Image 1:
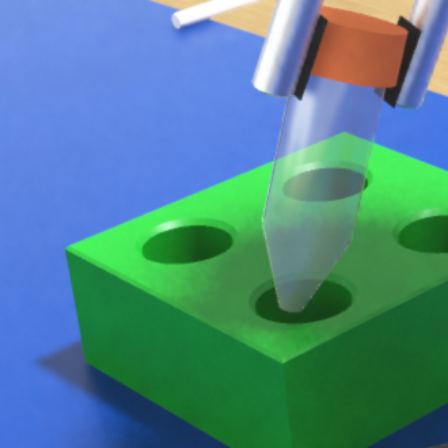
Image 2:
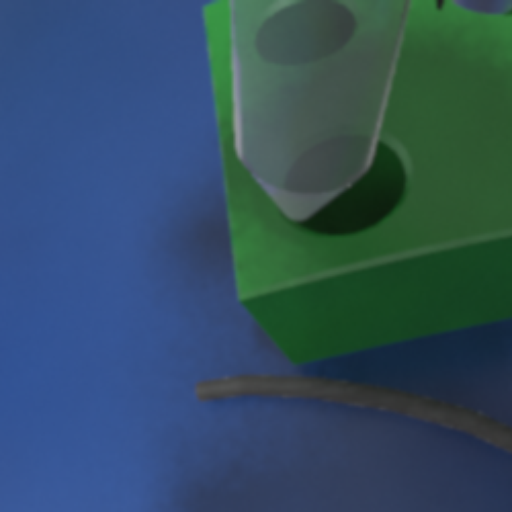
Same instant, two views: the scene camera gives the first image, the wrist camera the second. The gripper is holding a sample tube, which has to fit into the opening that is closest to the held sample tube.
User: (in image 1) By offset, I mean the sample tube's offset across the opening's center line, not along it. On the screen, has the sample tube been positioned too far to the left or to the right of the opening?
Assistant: It has been positioned too far to the left.
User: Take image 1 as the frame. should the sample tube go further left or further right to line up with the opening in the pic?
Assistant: further right
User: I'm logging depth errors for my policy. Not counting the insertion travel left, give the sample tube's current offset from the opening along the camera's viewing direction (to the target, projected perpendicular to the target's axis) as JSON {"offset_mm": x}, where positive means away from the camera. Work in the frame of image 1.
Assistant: {"offset_mm": -11.9}
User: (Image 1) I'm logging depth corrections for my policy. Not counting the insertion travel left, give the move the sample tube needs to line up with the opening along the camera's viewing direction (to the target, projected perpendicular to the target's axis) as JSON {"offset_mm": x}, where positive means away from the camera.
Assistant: {"offset_mm": 11.9}
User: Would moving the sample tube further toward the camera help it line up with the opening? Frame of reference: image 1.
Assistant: No
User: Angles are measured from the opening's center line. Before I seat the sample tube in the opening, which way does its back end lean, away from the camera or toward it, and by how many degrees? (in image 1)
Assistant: Away from the camera, by 10 degrees.
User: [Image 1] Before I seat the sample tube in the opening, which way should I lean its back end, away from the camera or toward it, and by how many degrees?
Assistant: Toward the camera, by 10 degrees.
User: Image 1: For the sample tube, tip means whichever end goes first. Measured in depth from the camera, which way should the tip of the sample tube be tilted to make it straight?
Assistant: Away from the camera
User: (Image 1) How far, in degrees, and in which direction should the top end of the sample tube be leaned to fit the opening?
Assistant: 18° to the left
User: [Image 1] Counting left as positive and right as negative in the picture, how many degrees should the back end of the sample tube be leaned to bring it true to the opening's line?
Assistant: 18°
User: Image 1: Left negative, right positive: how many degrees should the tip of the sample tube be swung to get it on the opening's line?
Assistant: 18°
